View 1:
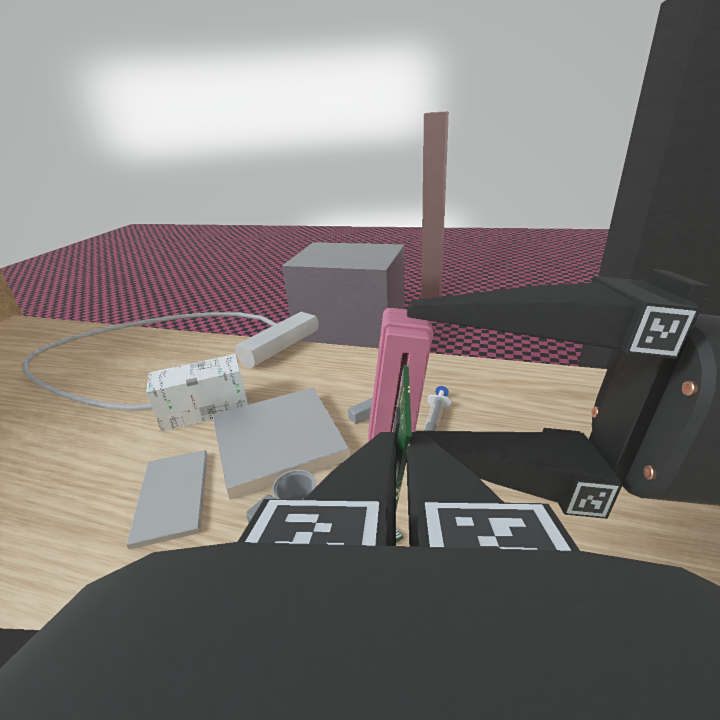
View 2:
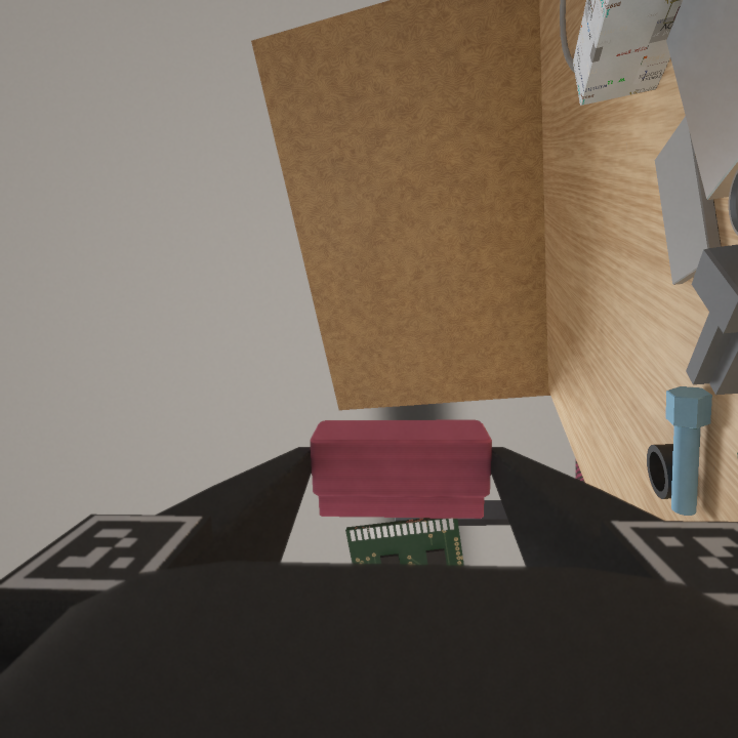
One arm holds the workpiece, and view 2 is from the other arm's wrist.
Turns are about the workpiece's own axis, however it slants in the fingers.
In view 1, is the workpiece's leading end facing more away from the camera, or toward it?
away
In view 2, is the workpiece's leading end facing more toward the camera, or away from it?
toward
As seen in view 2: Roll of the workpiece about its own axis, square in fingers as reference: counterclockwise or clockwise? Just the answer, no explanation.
counterclockwise
